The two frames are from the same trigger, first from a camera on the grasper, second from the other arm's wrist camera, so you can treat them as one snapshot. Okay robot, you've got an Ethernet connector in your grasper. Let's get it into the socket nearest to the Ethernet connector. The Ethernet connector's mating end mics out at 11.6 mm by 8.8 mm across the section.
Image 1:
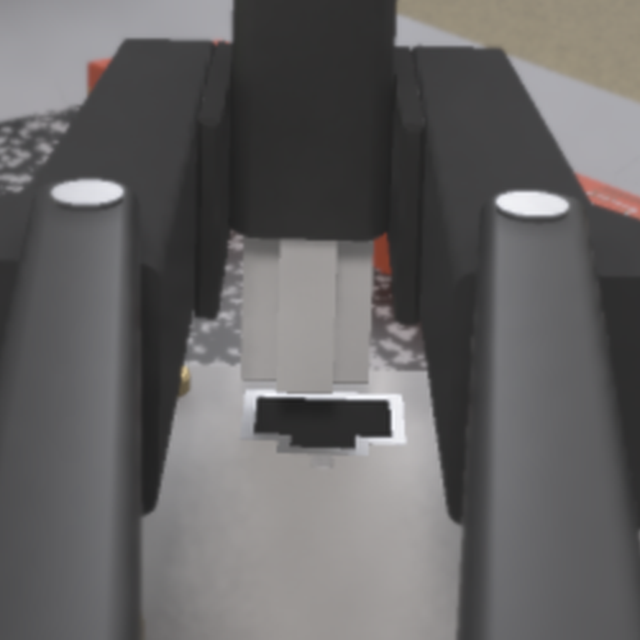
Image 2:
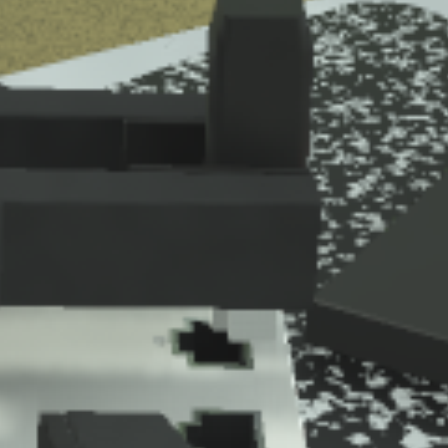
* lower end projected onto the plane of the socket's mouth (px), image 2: [247, 338]
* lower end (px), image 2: [248, 322]
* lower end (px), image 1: [305, 367]
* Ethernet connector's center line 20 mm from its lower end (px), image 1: [310, 160]
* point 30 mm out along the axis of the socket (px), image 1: [331, 95]
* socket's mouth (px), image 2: [218, 343]
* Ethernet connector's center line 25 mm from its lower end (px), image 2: [254, 171]
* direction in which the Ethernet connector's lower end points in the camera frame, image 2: [0.07, 0.90, 0.43]
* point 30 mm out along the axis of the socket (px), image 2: [228, 161]

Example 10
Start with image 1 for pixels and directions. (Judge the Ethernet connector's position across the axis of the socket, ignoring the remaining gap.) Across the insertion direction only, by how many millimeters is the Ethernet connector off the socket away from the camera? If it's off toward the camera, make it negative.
+4.5 mm

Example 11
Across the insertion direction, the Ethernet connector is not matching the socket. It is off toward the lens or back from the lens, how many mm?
Back from the lens, 4.5 mm.

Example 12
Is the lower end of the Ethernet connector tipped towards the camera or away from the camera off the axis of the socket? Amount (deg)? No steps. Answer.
1.2° away
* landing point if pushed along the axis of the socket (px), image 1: [304, 393]
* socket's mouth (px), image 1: [323, 417]
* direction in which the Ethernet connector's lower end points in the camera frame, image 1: [-0.03, 0.98, 0.17]

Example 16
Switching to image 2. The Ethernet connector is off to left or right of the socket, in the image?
Right
